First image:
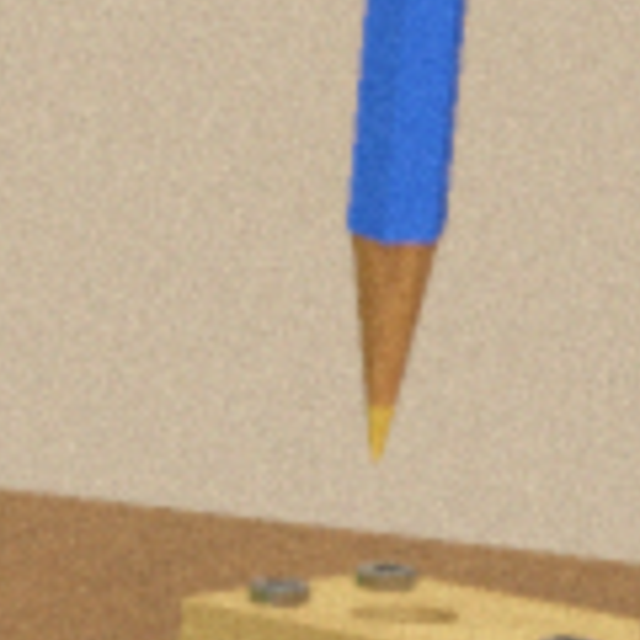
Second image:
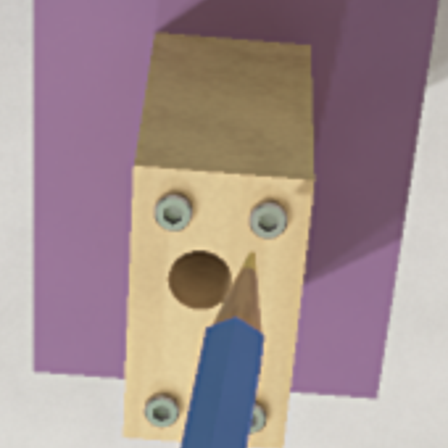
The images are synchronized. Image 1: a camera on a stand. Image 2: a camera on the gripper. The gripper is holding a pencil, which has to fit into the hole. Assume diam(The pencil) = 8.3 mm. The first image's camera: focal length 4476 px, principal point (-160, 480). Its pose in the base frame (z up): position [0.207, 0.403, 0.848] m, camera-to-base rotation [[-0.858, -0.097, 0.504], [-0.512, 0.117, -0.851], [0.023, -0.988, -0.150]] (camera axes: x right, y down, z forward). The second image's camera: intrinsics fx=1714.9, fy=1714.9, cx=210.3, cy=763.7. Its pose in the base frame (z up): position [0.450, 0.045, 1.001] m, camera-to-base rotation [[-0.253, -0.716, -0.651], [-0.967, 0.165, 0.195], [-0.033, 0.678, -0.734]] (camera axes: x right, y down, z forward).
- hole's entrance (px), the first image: (405, 614)
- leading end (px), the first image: (375, 459)
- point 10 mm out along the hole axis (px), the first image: (410, 489)
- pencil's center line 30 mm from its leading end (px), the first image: (407, 97)
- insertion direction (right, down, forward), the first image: [-0.02, 0.99, 0.15]
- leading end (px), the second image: (251, 254)
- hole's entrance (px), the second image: (200, 280)
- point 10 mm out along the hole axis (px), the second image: (197, 316)
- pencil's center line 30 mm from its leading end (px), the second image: (223, 402)
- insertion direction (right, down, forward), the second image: [0.03, -0.68, 0.73]
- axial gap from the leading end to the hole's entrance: 10.6 mm
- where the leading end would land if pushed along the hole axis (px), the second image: (253, 216)
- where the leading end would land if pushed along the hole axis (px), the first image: (370, 589)
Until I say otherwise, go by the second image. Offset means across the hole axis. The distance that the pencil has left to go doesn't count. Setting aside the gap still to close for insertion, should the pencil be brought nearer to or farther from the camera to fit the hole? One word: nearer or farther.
farther
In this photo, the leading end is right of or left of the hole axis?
right
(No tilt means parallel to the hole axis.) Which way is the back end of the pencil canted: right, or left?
It's canted left.
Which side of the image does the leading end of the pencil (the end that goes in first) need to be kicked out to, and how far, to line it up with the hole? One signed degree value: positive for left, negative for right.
5°
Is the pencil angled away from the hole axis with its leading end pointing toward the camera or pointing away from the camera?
toward
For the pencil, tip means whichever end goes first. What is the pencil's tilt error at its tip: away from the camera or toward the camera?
The tip is off by 8° toward the camera.
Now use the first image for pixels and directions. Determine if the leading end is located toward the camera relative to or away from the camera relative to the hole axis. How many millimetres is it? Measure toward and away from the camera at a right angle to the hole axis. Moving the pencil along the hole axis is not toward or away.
away, 11.2 mm
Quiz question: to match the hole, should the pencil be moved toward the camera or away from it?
Toward it
